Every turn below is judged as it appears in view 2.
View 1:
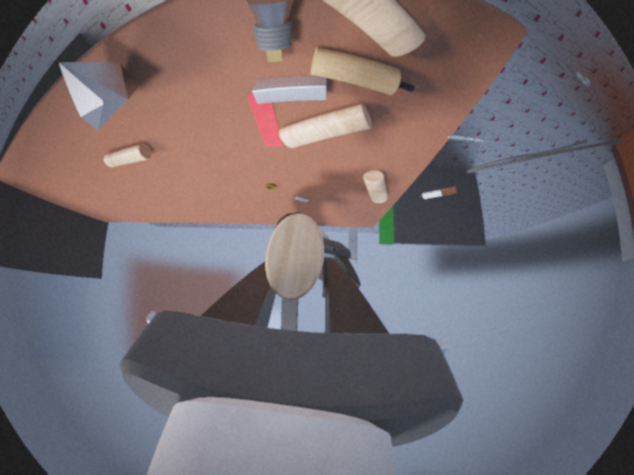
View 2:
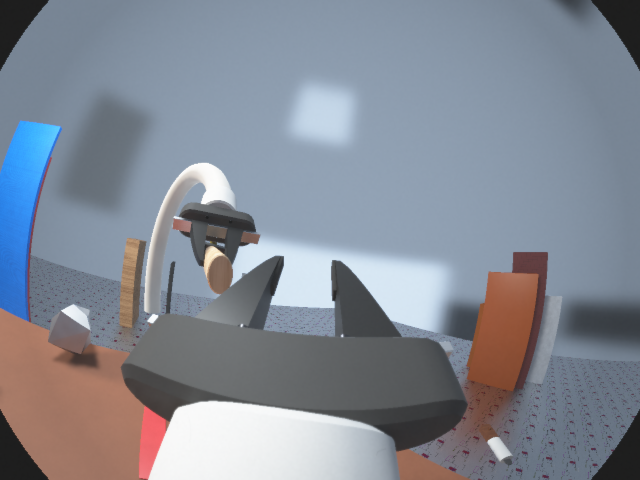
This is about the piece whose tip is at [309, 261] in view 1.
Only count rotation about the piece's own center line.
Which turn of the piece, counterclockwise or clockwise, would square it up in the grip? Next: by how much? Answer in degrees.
Clockwise, 4 deg
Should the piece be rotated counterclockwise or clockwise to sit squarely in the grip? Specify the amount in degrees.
Clockwise, 4 deg
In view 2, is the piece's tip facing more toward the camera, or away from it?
Toward
